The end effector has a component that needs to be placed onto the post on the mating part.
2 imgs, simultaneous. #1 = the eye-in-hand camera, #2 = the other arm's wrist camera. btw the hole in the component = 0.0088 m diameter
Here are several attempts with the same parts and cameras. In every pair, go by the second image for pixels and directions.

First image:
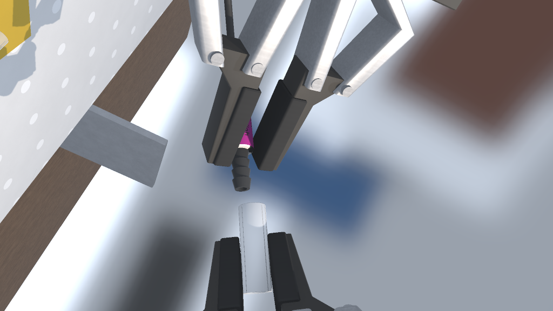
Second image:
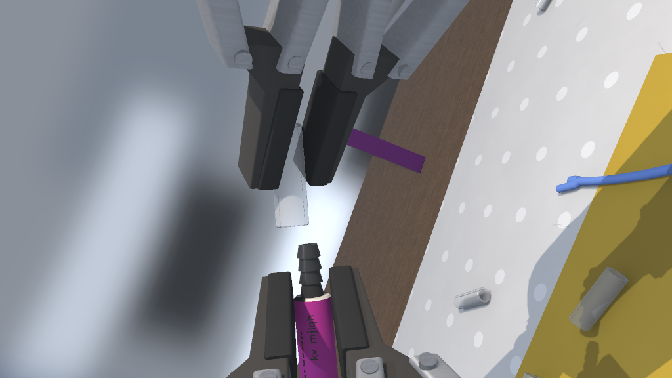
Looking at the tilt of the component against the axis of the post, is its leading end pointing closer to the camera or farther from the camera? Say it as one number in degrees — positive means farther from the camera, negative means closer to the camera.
-1
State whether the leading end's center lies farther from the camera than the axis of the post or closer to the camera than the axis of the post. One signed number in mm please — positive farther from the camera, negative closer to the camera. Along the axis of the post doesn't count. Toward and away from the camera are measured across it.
2
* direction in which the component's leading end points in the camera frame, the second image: [0.08, 1.00, -0.04]

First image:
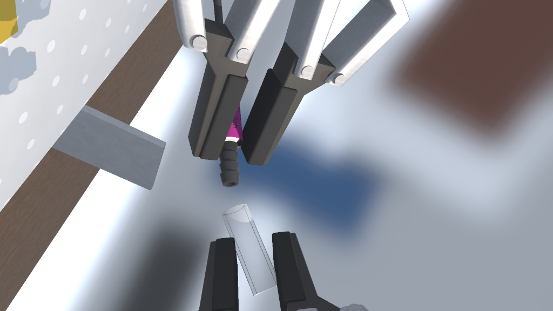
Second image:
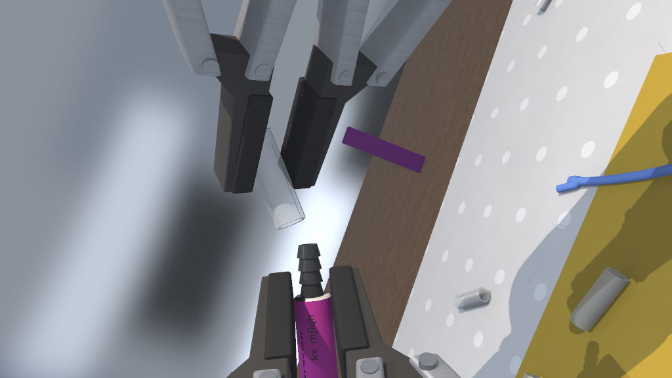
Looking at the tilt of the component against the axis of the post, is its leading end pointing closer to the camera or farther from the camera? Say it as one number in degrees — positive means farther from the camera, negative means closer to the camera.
6
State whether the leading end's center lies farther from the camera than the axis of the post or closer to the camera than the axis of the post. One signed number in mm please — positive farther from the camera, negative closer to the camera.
10
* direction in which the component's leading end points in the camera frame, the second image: [0.36, 0.93, 0.11]

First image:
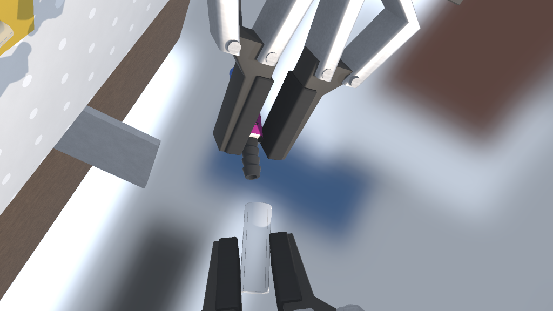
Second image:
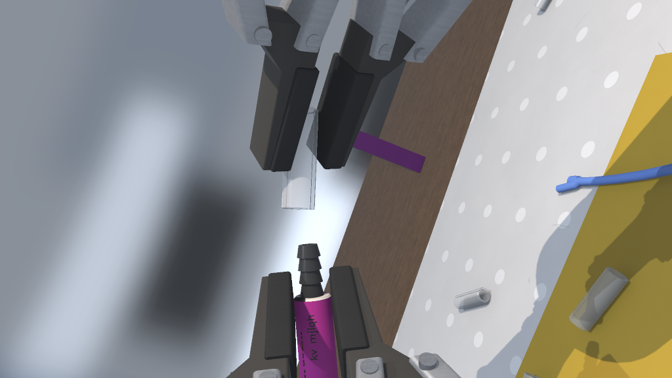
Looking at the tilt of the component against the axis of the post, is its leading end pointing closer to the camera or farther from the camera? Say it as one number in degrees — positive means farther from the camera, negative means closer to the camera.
-3
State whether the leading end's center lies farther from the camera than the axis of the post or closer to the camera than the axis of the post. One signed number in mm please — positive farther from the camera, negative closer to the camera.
1
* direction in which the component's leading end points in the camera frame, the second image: [-0.03, 1.00, -0.08]
